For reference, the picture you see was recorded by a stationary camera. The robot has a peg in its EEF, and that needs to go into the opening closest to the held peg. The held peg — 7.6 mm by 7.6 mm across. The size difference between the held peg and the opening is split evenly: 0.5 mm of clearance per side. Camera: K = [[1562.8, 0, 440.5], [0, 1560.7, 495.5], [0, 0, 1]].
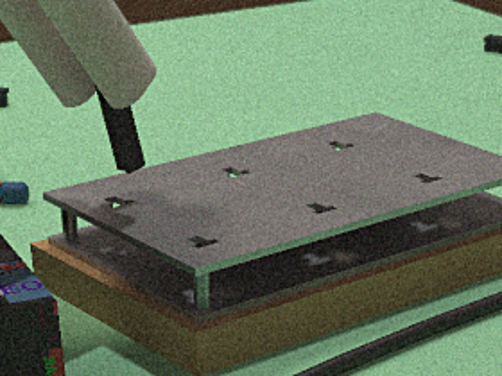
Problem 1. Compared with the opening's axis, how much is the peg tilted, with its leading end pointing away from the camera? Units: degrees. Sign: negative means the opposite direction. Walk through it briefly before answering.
If it were straight, the peg would be seen about 72° from end-on
It's seen about 75° from end-on
Its tail end leans 75 - 72 = 3° further from the camera, so its leading end points nearer to the camera
So: -3
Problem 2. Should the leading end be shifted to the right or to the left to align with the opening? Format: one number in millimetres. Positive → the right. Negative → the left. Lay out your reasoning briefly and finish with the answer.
Leading end at (129, 169), opening at (116, 200)
Gap along the axis ≈ 9.3 mm
Pushed straight in, it lands at (131, 197)
Its miss has a component of 15.5 px to the right
Scale that way ≈ 3.17 px/mm
Offset = 15.5 / 3.17 = 4.9 mm
So: -4.9
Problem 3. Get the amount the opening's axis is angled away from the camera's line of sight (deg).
71 degrees
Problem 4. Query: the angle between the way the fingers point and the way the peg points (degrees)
26 degrees
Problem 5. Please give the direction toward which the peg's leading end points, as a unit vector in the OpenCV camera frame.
[0.15, 0.86, 0.49]
